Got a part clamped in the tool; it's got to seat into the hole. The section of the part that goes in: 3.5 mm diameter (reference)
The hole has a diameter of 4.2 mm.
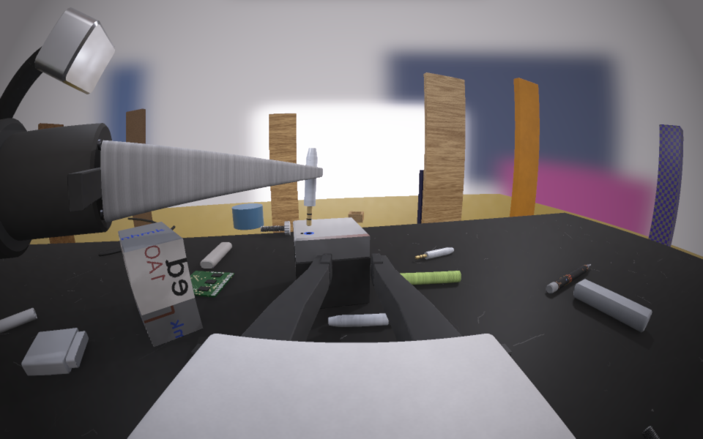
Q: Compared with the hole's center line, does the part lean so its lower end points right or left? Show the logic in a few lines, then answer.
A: Lower end at (308, 225)
50 mm back along its center line: (312, 151)
If it were straight, that would be at (306, 151)
The difference has a component of 5.4 px right
At about 1.53 px/mm, that's 5.4 / 1.53 = 3.5 mm
Its upper end leans asin(3.5 / 50) = 4° that way, so its lower end points left
Answer: left
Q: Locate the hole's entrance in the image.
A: (309, 233)
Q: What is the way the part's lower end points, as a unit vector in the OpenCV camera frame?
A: [-0.07, 0.97, 0.22]
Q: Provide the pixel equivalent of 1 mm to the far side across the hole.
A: 0.4
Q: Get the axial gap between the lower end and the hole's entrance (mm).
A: 5.5
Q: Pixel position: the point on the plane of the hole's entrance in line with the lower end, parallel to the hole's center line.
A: (309, 233)
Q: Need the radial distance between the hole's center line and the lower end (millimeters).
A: 0.3
